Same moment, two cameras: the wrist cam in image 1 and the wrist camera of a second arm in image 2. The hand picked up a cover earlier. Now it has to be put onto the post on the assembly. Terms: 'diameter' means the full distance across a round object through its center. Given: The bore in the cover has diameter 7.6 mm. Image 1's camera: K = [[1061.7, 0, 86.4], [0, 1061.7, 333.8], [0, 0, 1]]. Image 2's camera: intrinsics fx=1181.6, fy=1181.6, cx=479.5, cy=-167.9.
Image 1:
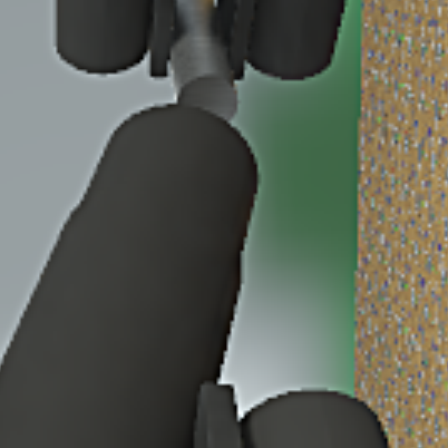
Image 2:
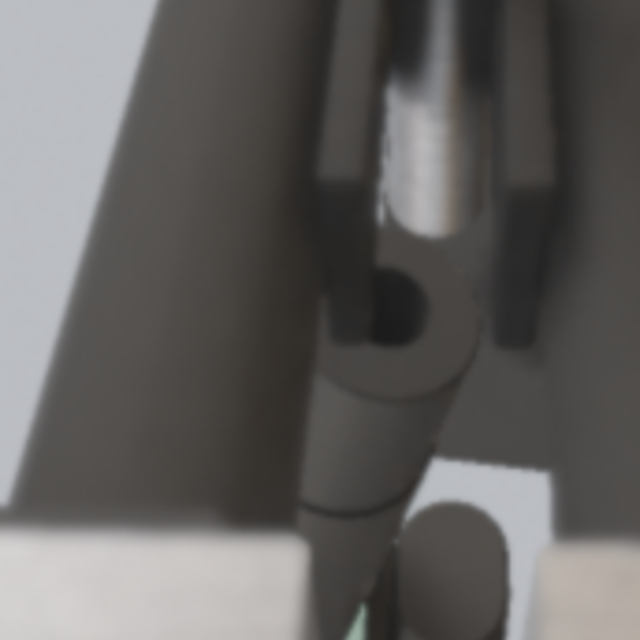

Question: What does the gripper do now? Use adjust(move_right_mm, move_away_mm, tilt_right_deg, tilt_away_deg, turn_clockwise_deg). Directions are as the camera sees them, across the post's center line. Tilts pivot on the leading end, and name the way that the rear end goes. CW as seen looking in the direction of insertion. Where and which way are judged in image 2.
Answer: adjust(3.8, -1.4, 14, -3, 0)
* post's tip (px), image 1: x=207, y=104
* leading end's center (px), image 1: x=180, y=173
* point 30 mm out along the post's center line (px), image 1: x=234, y=255
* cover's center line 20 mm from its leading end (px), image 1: x=140, y=290
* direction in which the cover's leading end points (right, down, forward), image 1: [0.24, -0.64, 0.73]
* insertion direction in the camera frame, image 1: [0.00, -0.63, 0.78]
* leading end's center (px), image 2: x=385, y=305
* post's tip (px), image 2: x=436, y=199
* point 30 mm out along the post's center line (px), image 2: x=427, y=448
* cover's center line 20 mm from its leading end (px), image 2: x=331, y=442
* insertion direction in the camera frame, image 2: [0.04, -0.87, -0.48]
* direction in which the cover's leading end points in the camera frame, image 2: [0.28, -0.82, -0.51]
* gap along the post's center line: 13.4 mm
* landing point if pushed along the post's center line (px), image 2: x=386, y=185
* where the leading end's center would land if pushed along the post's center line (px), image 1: x=172, y=113
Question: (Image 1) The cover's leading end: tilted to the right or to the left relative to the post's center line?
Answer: right
